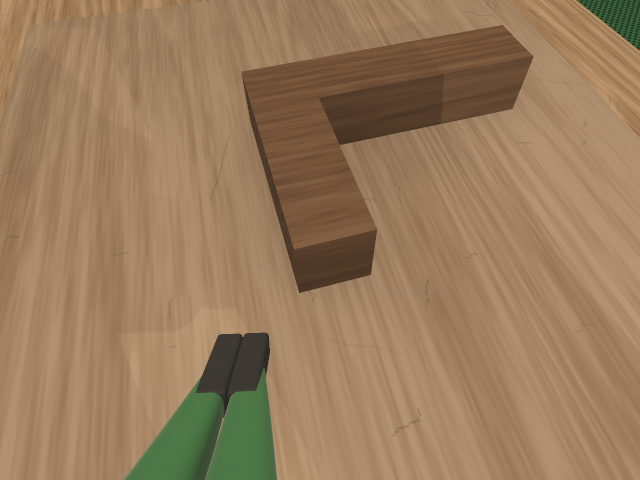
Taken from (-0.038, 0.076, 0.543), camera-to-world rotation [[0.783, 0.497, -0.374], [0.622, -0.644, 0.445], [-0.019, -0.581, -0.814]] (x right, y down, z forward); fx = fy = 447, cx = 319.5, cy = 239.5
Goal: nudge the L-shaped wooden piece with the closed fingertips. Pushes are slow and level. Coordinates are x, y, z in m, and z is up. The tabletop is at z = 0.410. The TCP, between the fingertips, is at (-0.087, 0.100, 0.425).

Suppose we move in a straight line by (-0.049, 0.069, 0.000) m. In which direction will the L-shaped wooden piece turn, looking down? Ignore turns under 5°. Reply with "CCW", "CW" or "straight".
straight

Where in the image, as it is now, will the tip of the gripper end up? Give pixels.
(278, 138)

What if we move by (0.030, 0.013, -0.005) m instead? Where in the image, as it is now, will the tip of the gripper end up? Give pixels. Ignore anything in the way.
(357, 377)

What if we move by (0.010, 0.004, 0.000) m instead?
(281, 354)
